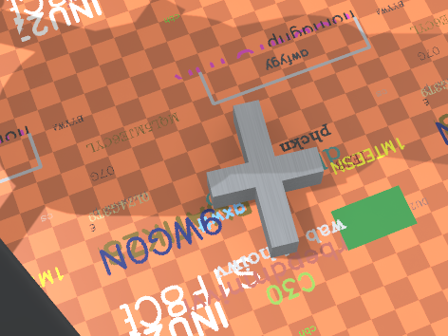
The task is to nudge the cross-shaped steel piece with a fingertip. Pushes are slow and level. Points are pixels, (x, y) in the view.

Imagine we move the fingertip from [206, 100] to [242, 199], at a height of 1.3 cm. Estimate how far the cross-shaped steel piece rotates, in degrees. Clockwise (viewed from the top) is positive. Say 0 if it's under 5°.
-30
